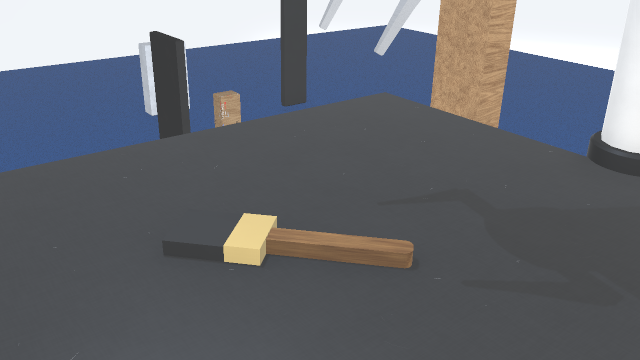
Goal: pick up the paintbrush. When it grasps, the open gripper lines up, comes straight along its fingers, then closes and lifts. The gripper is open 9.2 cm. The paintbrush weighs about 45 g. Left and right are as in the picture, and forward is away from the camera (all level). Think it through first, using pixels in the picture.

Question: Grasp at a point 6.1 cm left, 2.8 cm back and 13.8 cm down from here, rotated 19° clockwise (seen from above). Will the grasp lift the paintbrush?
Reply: Open fingertips: (263, 205) and (257, 266)
Their height above the table: 0.6 cm
Way in: clear.
The fingers overlap it by 0.9 cm from their tips.
Width at the pads: 5.2 cm
Once gripped, the pads press on it about 5° from head-on.
Weight: about 45 g
Center of mass: (265, 239)
The pads can hold that.
Answer: Yes.
